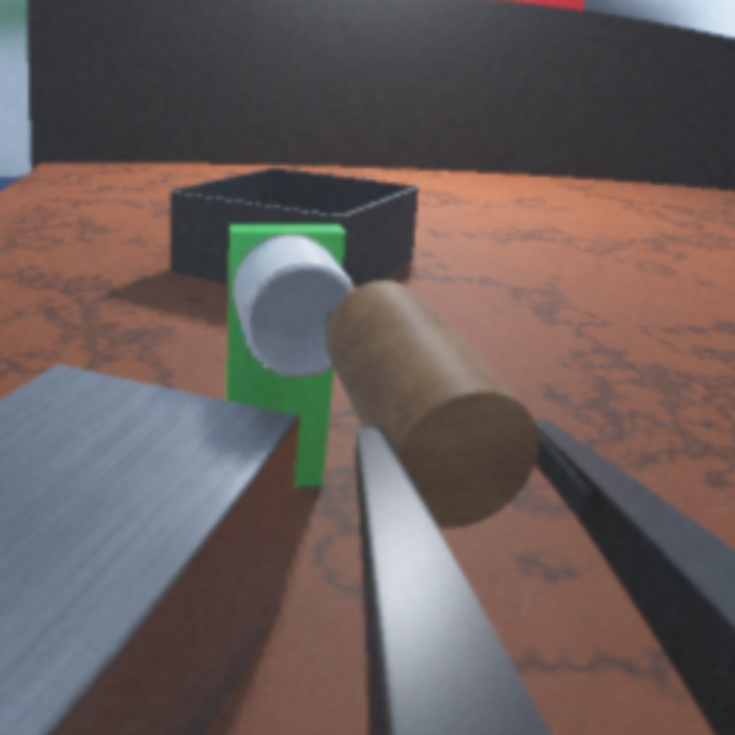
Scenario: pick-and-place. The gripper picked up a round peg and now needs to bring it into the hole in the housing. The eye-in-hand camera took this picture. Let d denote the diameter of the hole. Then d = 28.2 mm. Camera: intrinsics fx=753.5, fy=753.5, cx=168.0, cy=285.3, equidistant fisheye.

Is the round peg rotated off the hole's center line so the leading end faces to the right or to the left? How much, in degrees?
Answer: 0 degrees

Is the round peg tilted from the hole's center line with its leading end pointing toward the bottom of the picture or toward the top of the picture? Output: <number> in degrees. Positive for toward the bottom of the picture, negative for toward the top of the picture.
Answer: 0

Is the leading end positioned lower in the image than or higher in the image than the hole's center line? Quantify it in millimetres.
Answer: Higher, 0.5 mm

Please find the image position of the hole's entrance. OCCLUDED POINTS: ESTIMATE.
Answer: x=303, y=321

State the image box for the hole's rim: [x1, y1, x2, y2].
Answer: [249, 269, 357, 371]

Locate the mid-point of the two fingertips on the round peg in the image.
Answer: x=452, y=433

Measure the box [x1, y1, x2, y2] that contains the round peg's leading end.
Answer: [324, 281, 432, 386]

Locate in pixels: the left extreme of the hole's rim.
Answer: x=249, y=322

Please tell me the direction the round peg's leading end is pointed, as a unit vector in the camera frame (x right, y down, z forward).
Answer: [0.00, -0.30, 0.95]

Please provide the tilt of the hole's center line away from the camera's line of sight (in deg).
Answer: 23 degrees

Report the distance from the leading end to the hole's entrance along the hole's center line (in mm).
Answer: 11.2 mm

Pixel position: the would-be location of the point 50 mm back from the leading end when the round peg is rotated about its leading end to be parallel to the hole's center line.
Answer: x=446, y=431

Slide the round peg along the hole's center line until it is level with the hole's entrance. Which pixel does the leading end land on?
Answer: x=368, y=319
